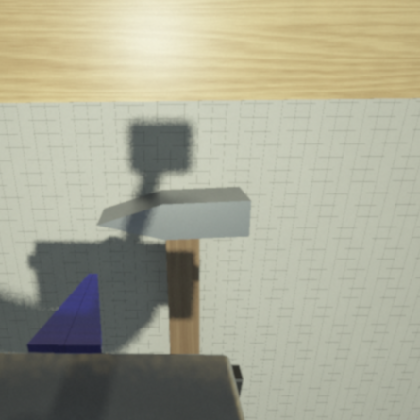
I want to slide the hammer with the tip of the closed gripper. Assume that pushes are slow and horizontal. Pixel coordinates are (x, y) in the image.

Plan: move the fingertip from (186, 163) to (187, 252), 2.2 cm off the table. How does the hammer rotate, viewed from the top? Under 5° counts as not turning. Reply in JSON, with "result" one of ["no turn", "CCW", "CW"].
{"result": "no turn"}
